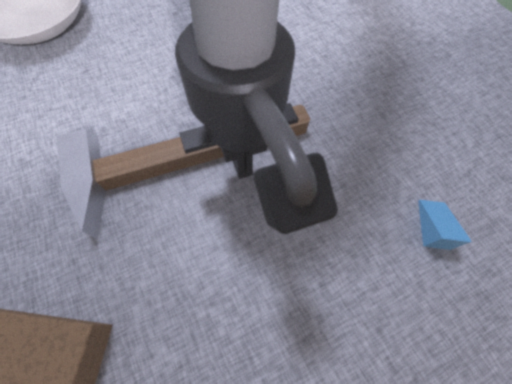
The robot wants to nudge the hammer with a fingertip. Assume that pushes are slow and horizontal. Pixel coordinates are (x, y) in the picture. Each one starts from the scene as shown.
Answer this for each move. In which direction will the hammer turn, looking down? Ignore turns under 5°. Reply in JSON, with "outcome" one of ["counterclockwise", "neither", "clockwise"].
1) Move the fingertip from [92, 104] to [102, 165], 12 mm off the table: {"outcome": "neither"}
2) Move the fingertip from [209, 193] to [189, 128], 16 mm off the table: {"outcome": "counterclockwise"}
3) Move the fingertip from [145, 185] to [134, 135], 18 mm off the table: {"outcome": "counterclockwise"}
